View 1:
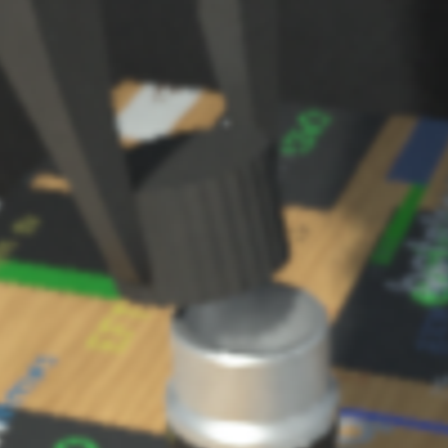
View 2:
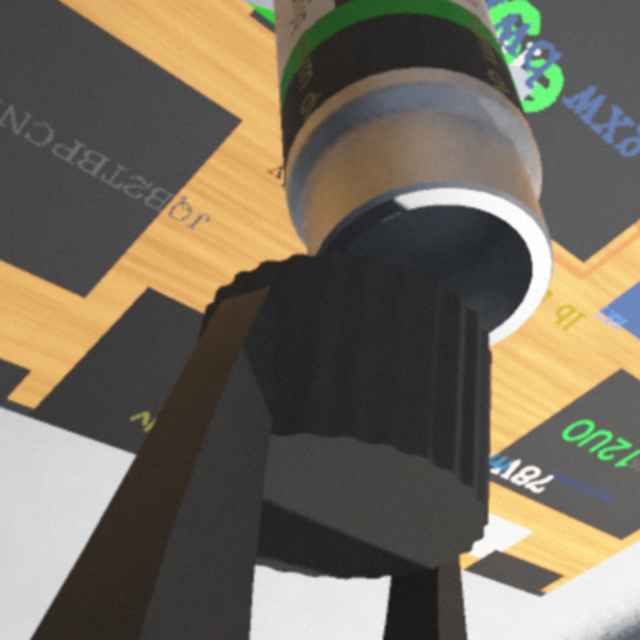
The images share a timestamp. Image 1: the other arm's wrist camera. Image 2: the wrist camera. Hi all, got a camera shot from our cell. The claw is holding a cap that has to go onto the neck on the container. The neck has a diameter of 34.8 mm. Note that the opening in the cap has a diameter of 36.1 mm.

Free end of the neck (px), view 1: (249, 316)
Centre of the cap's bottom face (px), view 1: (203, 269)
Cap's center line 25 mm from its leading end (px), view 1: (177, 160)
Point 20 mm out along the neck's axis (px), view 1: (246, 234)
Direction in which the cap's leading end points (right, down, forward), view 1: [0.18, 0.84, 0.51]
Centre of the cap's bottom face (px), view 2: (348, 349)
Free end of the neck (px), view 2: (434, 284)
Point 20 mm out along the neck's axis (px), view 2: (456, 392)
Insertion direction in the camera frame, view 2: [-0.16, -0.76, 0.64]
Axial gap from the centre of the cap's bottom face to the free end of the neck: 6.4 mm
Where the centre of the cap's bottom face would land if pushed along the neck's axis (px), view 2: (344, 316)
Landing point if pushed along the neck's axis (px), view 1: (205, 294)
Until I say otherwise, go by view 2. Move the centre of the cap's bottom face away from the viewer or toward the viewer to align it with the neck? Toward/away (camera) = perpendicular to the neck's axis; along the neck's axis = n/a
Toward
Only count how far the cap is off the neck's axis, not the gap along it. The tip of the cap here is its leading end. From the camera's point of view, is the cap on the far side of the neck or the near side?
The far side
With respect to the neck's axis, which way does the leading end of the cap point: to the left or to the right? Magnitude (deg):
Right, 11°
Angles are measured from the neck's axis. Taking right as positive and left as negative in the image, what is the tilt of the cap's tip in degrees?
11°
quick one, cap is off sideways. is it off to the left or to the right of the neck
to the left
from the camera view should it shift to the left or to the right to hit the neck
to the right
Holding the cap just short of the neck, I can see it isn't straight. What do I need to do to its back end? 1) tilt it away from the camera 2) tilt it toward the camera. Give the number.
2
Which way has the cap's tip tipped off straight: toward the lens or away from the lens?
Toward the lens, by 5°.
